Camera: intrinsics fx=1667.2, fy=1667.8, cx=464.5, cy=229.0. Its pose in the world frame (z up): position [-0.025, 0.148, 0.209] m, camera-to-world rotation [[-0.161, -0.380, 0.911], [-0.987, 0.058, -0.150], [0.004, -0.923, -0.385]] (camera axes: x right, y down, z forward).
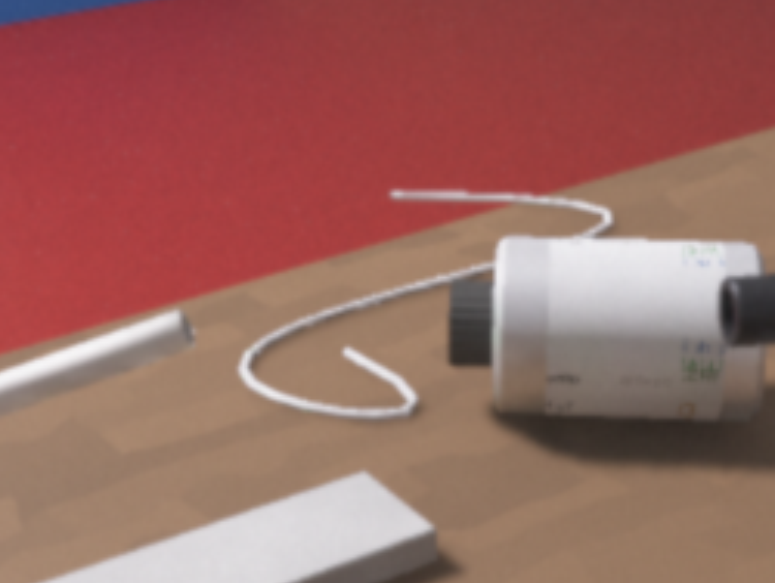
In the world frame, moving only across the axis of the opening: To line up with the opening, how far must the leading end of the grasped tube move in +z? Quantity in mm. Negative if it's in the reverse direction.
-2
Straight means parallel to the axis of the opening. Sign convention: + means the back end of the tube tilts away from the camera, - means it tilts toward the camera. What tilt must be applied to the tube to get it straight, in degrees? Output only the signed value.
-14.1
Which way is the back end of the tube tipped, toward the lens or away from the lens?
Away from the lens
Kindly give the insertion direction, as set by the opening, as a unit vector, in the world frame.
[0.00, -1.00, 0.00]
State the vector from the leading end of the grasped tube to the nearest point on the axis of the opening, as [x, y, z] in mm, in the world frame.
[-1.7, 0.0, -2.5]
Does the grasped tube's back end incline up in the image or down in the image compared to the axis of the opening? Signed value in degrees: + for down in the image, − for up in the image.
15.4
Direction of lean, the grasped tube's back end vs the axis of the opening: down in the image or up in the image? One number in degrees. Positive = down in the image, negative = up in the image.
15.4
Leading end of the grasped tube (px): [187, 329]
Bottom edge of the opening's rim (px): [729, 336]
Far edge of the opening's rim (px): [719, 312]
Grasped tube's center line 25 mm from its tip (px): [33, 383]
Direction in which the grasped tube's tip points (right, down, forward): [0.94, -0.33, -0.08]
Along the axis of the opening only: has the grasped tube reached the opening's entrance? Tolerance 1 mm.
No
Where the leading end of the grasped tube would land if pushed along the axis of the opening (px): [724, 293]
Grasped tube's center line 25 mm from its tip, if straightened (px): [15, 340]
